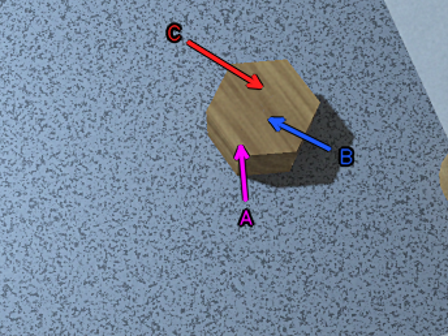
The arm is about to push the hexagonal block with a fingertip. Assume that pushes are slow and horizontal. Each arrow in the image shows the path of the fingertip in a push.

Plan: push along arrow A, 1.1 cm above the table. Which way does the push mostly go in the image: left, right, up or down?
up

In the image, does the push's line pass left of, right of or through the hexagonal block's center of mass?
Left of it

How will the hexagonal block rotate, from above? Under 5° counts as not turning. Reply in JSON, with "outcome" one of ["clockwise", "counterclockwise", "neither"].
{"outcome": "clockwise"}
